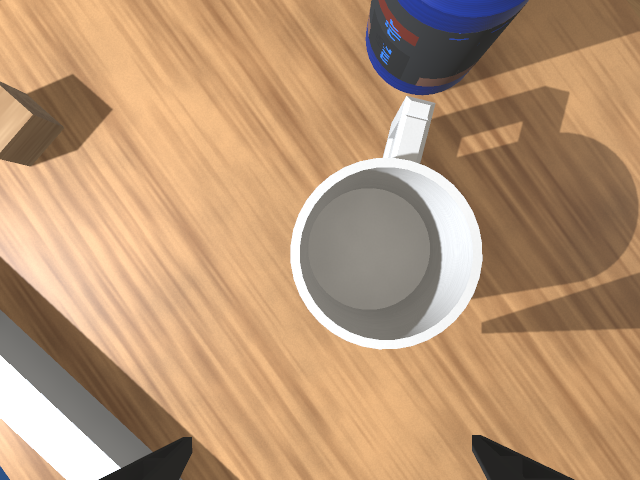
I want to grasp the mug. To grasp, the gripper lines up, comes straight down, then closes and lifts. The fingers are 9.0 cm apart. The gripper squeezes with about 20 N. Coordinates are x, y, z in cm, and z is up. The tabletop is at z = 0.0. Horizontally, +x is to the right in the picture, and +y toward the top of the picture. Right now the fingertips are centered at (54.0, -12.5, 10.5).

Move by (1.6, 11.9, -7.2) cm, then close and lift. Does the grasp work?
Yes.
